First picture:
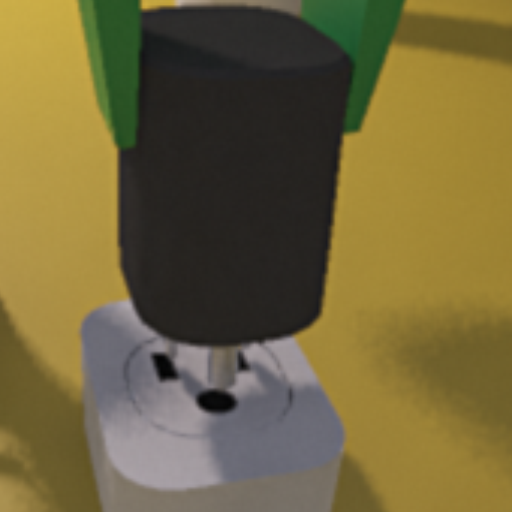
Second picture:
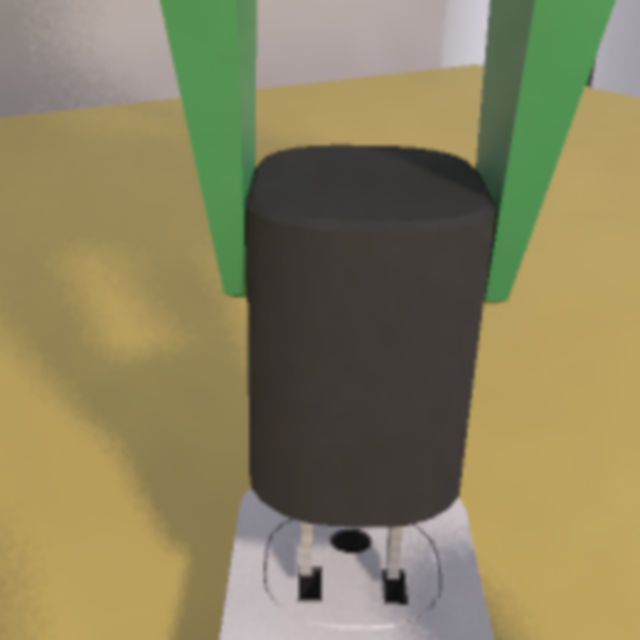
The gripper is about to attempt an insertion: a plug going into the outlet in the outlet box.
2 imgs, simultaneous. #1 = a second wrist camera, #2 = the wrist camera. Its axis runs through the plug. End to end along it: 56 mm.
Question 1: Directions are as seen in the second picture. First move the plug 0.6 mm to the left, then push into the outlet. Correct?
Not yet. That move goes the wrong way. Move the plug 0.6 mm to the right. Then push it straight in.
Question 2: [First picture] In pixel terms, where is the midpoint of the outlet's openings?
(207, 379)
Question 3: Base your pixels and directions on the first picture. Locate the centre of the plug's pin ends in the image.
(212, 361)
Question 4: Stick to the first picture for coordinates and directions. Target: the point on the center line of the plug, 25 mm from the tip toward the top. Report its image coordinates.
(219, 230)
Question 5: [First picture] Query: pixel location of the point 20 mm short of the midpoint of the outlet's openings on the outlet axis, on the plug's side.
(213, 279)
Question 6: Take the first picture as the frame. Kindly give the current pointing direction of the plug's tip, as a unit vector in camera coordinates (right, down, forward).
[-0.01, 0.86, 0.51]
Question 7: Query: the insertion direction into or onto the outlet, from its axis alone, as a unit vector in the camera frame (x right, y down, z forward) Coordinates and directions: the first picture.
[-0.01, 0.86, 0.51]
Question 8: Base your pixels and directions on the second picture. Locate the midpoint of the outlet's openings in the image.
(351, 563)
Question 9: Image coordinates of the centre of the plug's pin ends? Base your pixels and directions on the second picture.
(348, 544)
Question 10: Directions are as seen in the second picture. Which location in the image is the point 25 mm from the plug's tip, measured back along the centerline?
(356, 400)
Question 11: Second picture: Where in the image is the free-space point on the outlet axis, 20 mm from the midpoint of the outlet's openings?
(357, 453)
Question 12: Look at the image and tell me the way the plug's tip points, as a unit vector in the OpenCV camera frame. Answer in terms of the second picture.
[-0.01, 0.86, 0.51]
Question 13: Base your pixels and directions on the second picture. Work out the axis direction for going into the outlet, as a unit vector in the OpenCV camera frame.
[0.00, 0.86, 0.51]
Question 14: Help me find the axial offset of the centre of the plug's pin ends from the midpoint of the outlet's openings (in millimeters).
3.7
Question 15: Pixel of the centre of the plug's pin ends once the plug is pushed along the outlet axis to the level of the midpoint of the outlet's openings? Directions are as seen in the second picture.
(347, 563)
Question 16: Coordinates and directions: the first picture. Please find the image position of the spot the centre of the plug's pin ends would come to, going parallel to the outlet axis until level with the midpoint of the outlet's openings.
(211, 379)
